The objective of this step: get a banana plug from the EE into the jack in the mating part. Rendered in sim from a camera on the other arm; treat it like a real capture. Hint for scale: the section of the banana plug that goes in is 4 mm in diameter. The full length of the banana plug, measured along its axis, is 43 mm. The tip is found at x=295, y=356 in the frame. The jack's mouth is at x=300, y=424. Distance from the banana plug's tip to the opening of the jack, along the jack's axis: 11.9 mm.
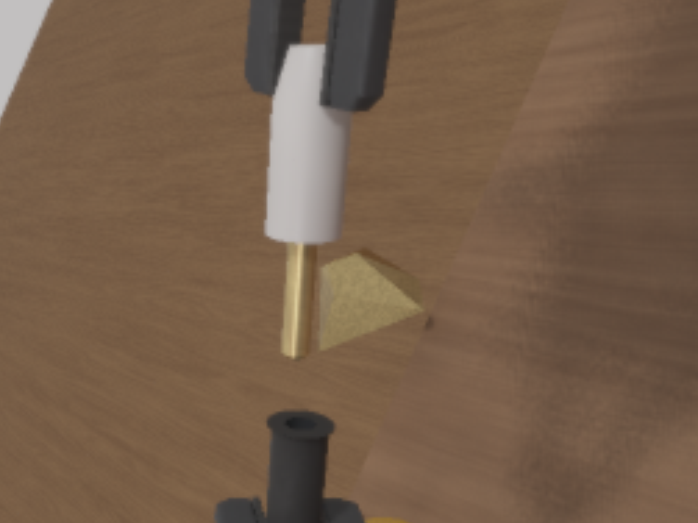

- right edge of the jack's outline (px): x=316, y=425
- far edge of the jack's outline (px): x=300, y=417
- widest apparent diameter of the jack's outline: 31 px
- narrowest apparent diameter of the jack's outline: 13 px
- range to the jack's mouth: 14.3 cm
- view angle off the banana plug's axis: 69.5°
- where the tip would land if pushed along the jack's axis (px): x=290, y=430
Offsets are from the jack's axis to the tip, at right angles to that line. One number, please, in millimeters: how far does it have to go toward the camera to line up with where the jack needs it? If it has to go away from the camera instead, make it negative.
-2.5 mm
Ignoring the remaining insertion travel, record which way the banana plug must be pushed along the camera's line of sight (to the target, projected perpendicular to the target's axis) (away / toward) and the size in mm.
Away, 2.5 mm
